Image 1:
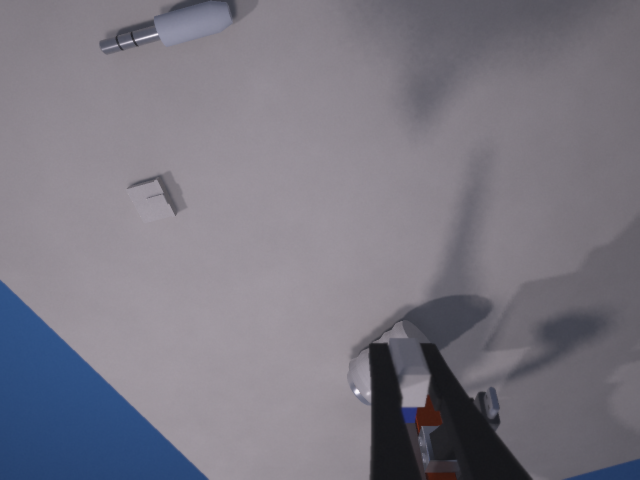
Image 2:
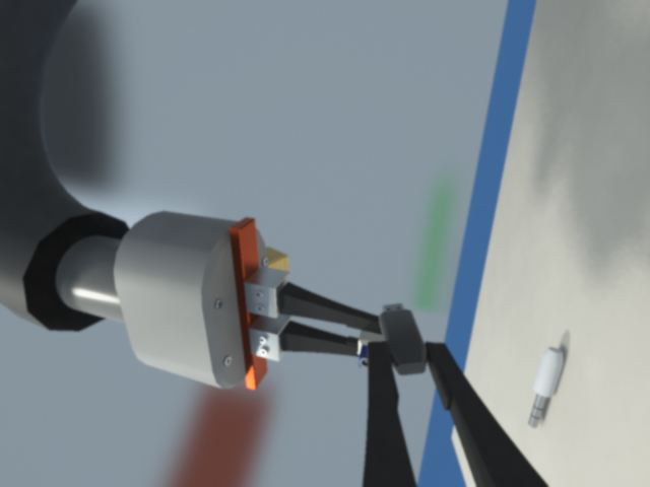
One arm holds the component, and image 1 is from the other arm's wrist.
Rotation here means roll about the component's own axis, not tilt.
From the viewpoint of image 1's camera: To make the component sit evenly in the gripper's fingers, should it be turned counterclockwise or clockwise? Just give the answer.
Counterclockwise
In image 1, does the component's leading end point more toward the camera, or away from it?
Toward
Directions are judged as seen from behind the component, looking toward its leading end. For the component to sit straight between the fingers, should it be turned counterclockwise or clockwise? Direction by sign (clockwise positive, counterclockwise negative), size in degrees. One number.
9
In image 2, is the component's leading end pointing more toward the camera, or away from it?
Away
